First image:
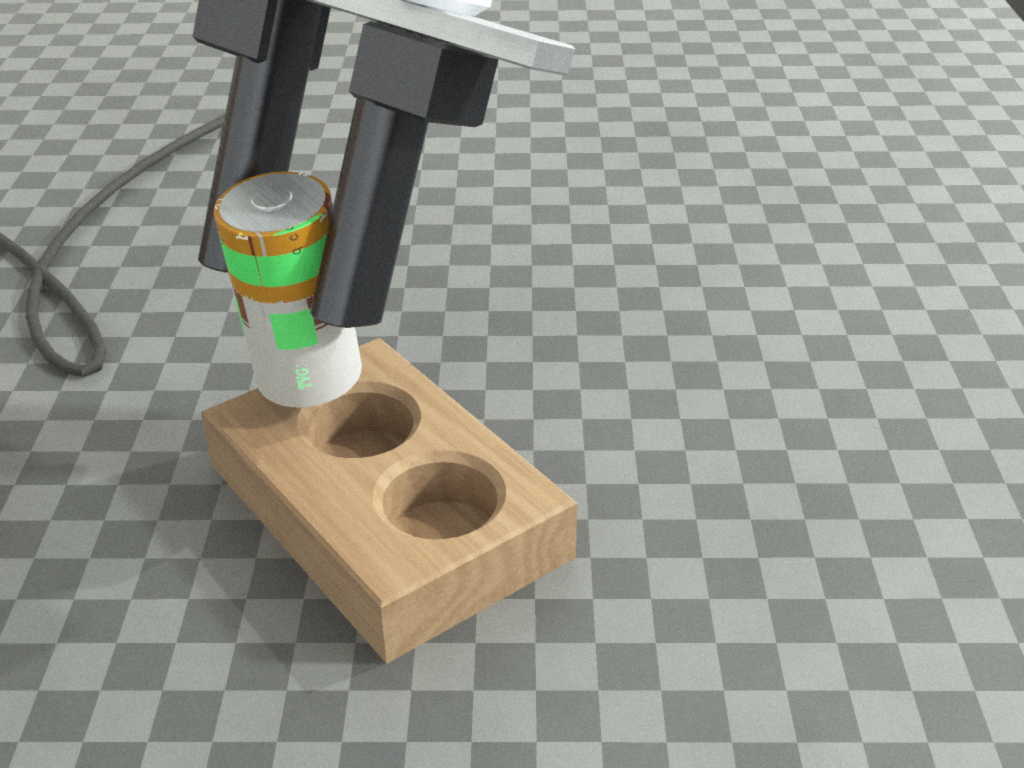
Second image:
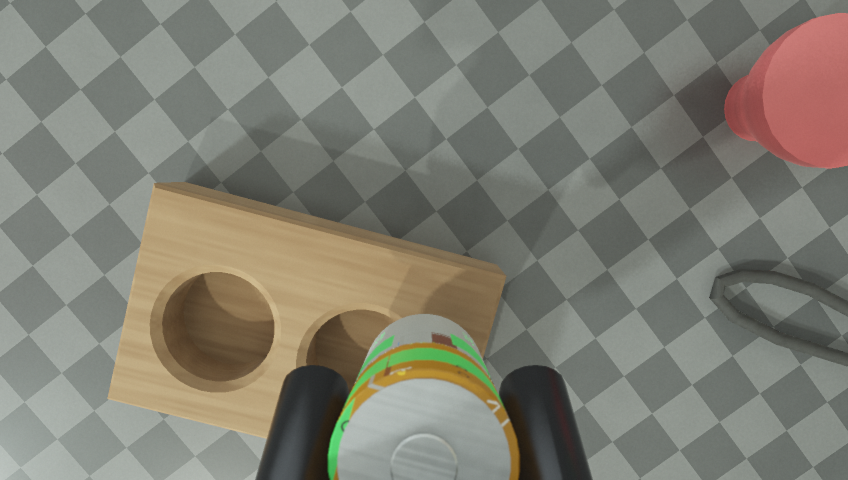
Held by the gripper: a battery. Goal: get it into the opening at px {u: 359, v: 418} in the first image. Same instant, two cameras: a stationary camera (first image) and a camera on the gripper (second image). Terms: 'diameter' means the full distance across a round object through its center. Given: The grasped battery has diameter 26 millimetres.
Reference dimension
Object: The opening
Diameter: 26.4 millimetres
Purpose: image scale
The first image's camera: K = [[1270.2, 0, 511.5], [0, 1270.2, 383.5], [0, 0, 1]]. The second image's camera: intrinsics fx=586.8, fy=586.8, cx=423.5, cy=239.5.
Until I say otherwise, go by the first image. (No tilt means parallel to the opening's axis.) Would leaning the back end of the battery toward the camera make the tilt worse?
Yes
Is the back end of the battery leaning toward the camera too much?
Yes
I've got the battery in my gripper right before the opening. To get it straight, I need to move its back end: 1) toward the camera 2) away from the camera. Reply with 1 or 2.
2
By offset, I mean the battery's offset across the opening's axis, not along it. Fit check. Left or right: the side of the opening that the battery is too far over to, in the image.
Left
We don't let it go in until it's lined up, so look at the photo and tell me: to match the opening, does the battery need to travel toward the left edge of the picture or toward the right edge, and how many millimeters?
Toward the right edge, 11 mm
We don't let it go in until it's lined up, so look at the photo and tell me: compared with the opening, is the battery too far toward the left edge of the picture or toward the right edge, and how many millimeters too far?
Toward the left edge, 11 mm
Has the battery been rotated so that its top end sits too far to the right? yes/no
no
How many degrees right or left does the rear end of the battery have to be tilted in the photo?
4° right.
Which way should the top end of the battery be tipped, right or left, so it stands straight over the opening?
It should be tipped right.
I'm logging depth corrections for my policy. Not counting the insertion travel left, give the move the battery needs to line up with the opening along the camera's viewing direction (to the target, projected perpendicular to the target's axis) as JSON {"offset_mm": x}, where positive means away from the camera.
{"offset_mm": -10}
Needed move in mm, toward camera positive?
10 mm
